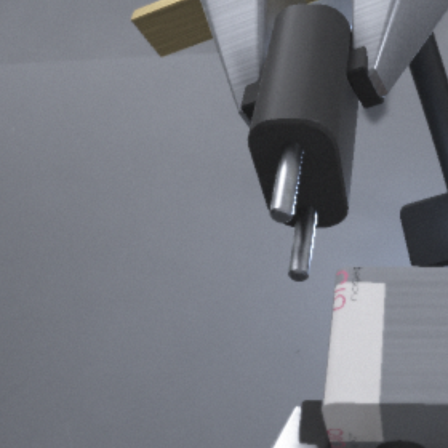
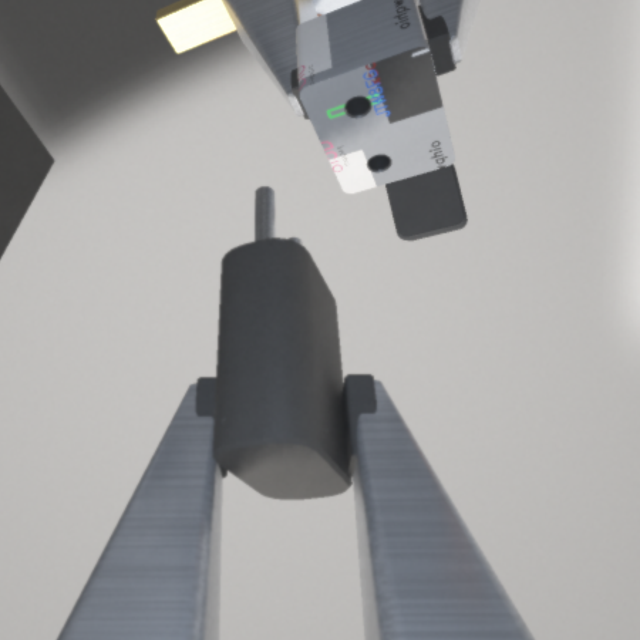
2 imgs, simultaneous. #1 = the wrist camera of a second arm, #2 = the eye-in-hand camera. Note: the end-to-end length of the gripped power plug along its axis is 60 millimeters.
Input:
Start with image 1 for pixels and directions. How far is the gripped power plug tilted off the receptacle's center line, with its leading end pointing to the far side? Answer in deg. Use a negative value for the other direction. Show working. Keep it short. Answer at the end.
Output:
Leading end at (289, 248)
50 mm back along its center line: (315, 87)
If it were straight, that would be at (315, 87)
The difference has a component of 0.0 px to the far side
At about 3.35 px/mm, that's 0.0 / 3.35 = 0.0 mm
Its tail end leans asin(0.0 / 50) = 0° that way
Answer: 0

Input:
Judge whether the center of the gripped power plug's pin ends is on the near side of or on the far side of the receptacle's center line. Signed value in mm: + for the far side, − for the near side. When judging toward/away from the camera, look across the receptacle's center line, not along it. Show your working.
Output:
Leading end at (289, 248), receptacle at (404, 323)
Gap along the axis ≈ 17.4 mm
Pushed straight in, it lands at (278, 322)
Its miss has a component of 9.9 px to the far side
Scale that way ≈ 2.89 px/mm
Offset = 9.9 / 2.89 = 3.4 mm
Answer: 3.4

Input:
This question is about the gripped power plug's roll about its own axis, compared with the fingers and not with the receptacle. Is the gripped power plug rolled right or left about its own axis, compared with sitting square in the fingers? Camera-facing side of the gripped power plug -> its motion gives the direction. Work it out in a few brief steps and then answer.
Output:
Across its leading end, its midline runs from (279, 249) to (300, 248)
Square in the fingers, that would run from (280, 251) to (299, 246)
So it's rolled about 19° right
Answer: right

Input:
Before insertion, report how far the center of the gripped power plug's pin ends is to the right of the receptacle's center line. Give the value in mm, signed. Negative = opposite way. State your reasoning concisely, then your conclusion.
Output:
Leading end at (289, 248), receptacle at (404, 323)
Gap along the axis ≈ 17.4 mm
Pushed straight in, it lands at (278, 322)
Its miss has a component of 125.3 px left
Scale that way ≈ 5.46 px/mm
Offset = 125.3 / 5.46 = 22.9 mm
Answer: -22.9
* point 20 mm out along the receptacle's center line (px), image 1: (406, 239)
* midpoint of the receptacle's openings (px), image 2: (369, 136)
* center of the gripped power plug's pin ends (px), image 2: (279, 217)
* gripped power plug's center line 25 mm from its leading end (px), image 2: (282, 308)
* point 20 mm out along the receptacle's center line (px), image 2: (378, 199)
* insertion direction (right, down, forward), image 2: [0.00, -0.81, 0.59]
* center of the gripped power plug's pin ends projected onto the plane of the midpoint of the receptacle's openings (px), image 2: (278, 164)
